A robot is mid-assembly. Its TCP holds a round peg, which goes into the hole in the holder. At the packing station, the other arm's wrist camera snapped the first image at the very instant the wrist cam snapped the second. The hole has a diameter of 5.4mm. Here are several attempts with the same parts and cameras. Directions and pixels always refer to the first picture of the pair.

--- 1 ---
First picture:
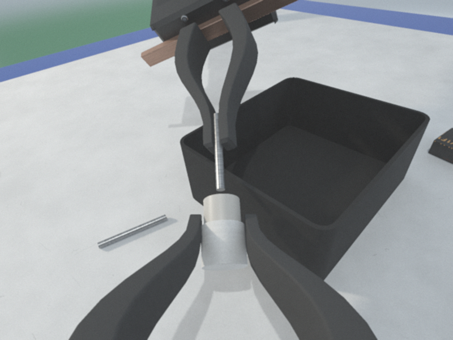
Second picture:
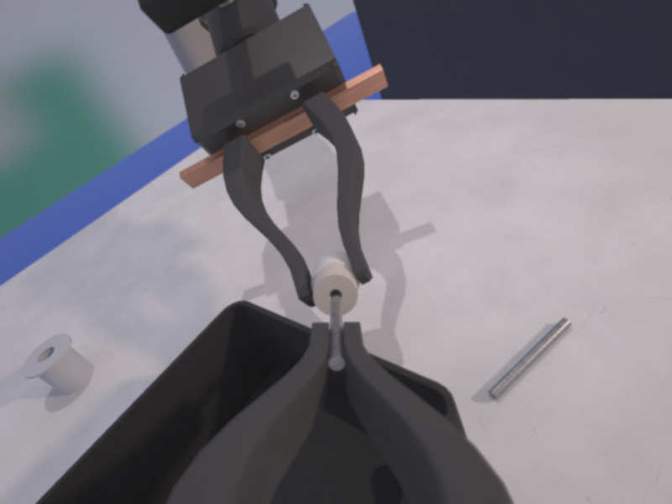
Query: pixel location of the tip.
(220, 189)
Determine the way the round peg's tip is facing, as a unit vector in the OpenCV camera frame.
[0.05, 0.89, -0.44]

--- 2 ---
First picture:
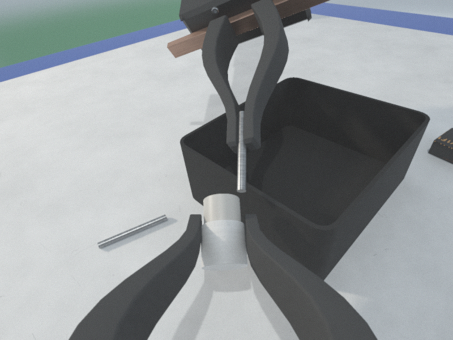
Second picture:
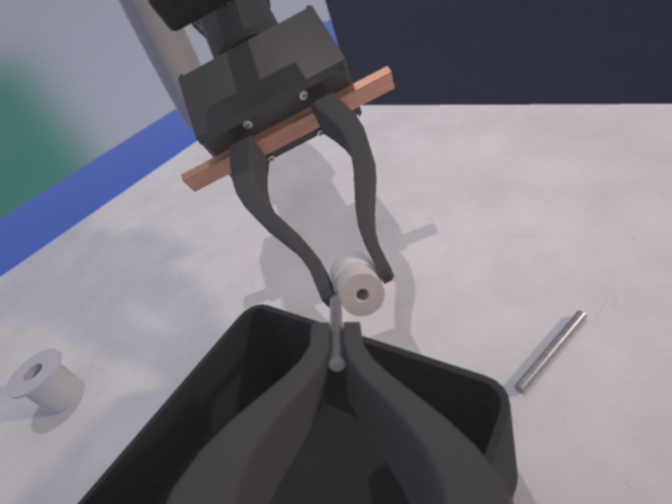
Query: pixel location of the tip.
(241, 190)
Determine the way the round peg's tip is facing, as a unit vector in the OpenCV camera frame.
[-0.04, 0.90, -0.44]

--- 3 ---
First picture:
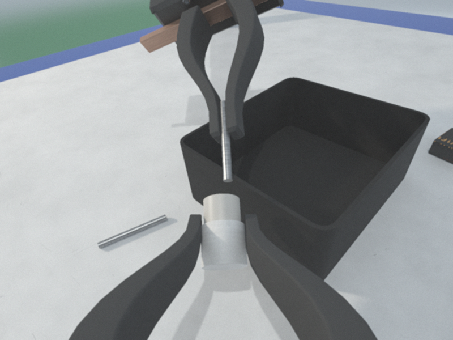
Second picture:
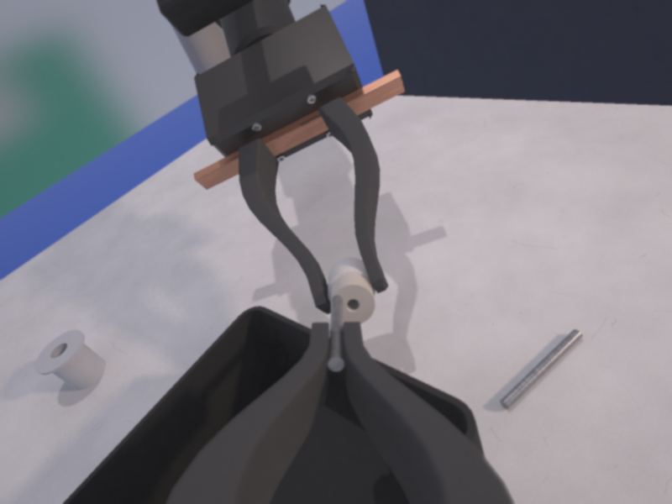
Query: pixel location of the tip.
(228, 180)
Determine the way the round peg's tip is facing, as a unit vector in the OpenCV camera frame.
[0.05, 0.91, -0.42]

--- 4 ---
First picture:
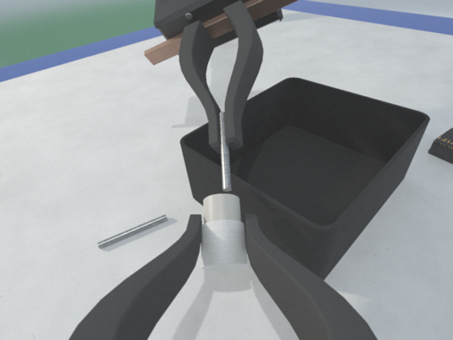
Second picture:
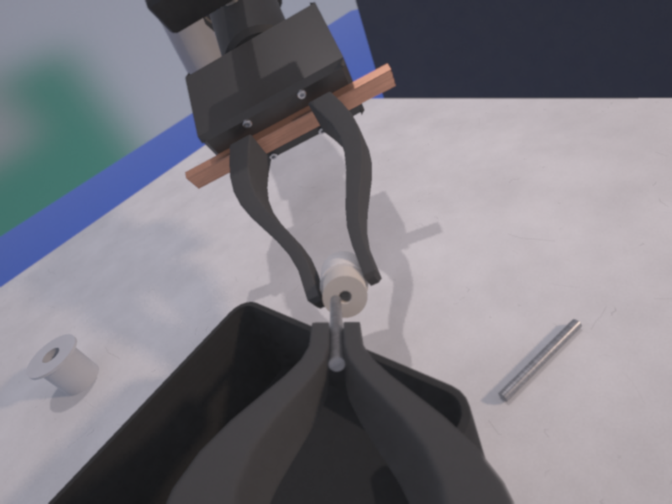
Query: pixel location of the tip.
(227, 189)
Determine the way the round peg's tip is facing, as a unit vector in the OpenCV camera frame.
[0.05, 0.89, -0.45]

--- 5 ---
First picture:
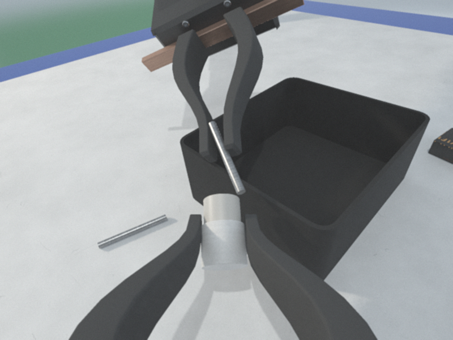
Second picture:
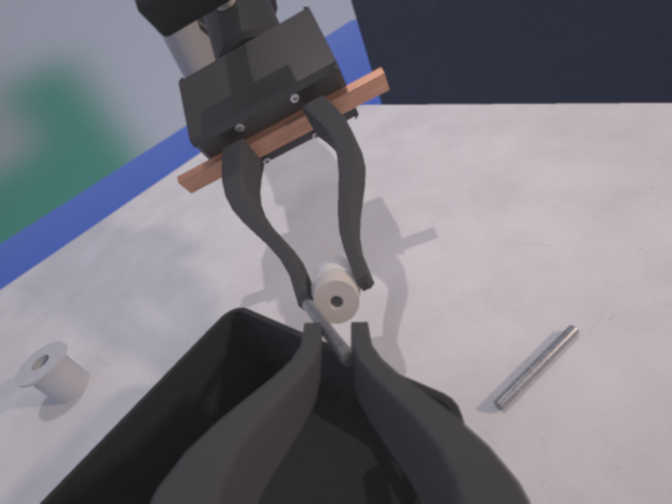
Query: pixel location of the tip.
(241, 192)
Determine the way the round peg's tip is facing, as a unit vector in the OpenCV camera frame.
[0.33, 0.79, -0.51]

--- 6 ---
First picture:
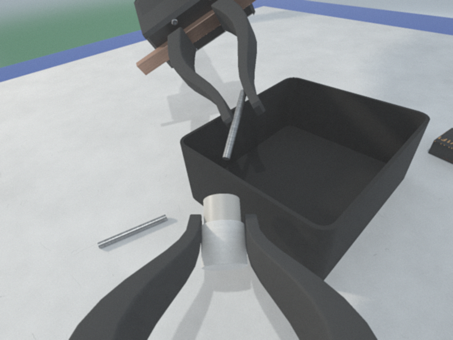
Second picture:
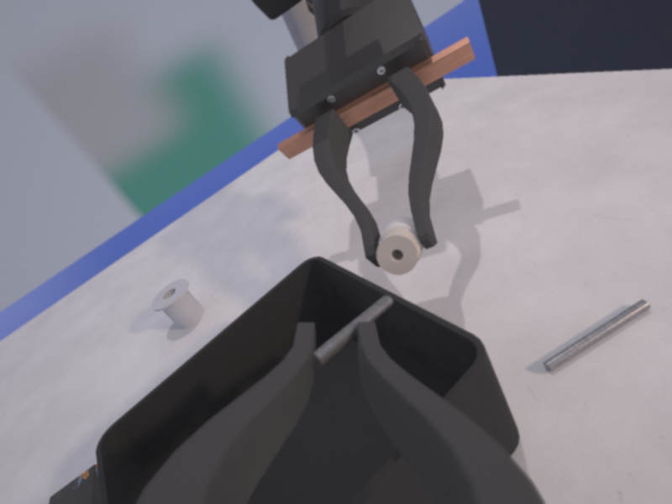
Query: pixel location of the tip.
(226, 158)
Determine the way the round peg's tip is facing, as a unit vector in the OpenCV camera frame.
[-0.24, 0.91, -0.34]
